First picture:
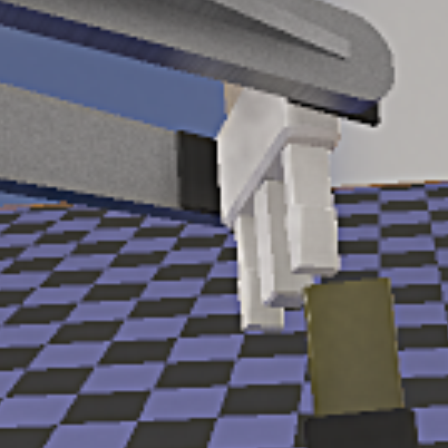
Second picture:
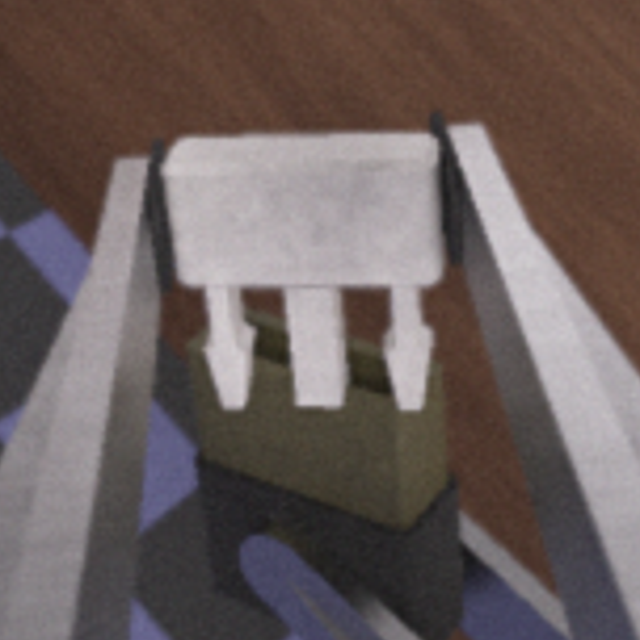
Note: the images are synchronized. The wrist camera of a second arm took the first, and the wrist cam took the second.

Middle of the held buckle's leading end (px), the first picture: (288, 301)
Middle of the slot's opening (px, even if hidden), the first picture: (350, 324)
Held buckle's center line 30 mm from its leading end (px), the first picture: (272, 121)
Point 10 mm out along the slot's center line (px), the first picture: (344, 265)
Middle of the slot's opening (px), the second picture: (310, 355)
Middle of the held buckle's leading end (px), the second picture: (323, 394)
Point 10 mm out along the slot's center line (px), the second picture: (303, 293)
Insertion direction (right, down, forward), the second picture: [0.10, 0.88, 0.45]
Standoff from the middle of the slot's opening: 0.16 cm
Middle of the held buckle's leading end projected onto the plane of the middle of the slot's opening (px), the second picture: (324, 404)
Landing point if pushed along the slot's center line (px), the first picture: (289, 311)
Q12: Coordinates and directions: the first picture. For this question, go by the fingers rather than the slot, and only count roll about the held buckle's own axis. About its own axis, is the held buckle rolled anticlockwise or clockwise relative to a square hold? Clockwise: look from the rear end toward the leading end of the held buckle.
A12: Clockwise
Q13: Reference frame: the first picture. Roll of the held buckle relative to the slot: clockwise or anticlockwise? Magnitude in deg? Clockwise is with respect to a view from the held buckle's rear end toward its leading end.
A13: Anticlockwise, 25 deg
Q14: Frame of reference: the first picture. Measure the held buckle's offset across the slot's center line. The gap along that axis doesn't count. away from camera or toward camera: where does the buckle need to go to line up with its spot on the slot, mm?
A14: away from camera, 7.8 mm
